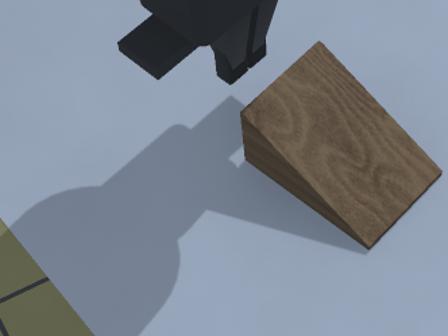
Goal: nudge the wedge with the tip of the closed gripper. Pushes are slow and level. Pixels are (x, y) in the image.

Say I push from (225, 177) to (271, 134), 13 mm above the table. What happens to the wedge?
It slides, and turns clockwise by about 20° (seen from above).
